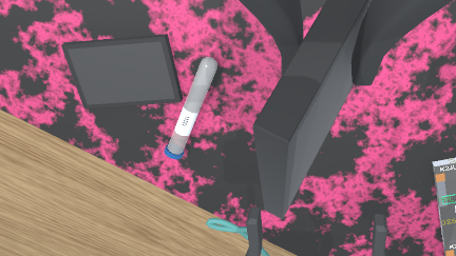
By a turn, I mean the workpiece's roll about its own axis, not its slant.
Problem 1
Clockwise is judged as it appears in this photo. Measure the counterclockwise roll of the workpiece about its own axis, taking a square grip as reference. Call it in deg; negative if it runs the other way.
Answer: -27.6
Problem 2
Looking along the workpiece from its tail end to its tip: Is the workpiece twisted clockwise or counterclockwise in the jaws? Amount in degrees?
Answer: clockwise, 27.6°
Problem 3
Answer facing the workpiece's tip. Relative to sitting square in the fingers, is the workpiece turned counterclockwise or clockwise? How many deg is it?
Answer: counterclockwise, 27.6°
